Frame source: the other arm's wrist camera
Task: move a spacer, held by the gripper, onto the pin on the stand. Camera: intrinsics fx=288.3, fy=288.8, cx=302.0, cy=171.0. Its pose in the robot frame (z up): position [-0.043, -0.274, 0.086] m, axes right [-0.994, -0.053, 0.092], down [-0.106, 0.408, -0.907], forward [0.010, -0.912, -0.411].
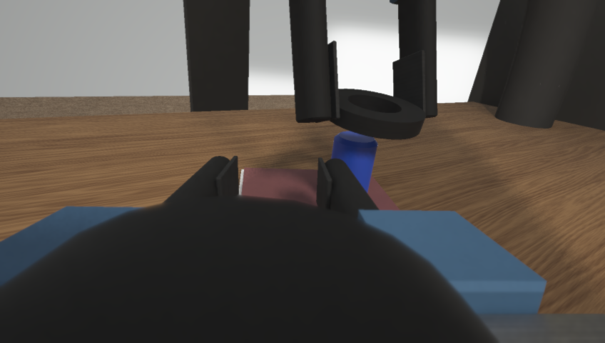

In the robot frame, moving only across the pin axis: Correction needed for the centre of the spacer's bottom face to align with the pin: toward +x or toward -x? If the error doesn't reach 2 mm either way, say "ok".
+x
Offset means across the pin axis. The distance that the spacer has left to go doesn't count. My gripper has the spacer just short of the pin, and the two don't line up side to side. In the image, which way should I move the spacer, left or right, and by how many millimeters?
Left, 4.9 mm
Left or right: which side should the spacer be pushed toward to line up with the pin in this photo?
left
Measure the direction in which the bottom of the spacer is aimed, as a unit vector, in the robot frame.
[0.05, -0.10, -0.99]
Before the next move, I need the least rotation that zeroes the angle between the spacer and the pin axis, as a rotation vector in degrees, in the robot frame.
[6, 3, 0]
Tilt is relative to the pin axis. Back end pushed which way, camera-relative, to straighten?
Away from the camera.
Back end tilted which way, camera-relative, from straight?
Toward the camera.
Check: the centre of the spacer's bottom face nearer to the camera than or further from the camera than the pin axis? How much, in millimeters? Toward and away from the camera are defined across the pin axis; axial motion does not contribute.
Further, 1.6 mm
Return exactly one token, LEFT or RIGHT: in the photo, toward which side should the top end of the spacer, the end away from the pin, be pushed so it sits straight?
LEFT
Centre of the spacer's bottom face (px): [370, 118]
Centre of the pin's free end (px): [356, 136]
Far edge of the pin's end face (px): [357, 131]
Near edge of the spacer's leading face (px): [367, 136]
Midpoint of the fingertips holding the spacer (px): [370, 119]
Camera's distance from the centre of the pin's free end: 14.7 cm
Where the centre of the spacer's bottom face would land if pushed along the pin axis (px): [366, 137]
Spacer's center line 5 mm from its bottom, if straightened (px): [372, 108]
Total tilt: 7 deg
